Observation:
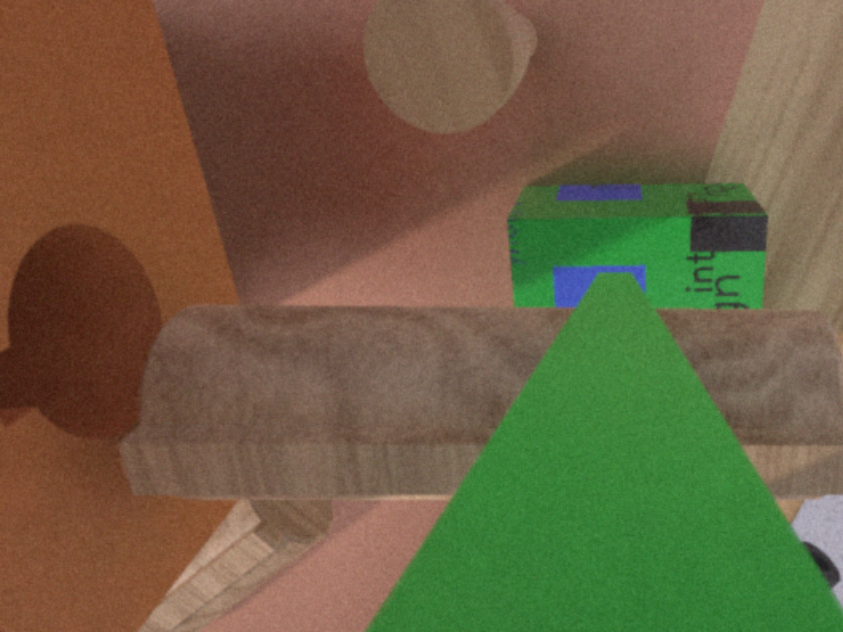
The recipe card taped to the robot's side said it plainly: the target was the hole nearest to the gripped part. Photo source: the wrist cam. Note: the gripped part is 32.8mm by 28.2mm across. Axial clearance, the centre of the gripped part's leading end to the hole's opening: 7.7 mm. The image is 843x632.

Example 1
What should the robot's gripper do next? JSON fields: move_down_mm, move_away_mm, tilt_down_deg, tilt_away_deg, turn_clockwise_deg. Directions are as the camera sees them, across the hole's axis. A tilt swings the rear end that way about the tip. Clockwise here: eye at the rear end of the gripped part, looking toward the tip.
{"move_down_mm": -10.5, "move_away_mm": -8.0, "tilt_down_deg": -4, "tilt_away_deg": -1, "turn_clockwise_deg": -1}
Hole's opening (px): [96, 332]
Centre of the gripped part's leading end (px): [193, 401]
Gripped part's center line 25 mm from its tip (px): [366, 402]
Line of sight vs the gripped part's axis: 61°
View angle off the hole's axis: 55°
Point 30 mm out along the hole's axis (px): [319, 319]
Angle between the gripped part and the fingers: 90°
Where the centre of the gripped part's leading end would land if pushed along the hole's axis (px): [141, 404]
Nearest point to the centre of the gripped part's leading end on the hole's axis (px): [153, 328]
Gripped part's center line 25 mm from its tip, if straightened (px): [365, 391]
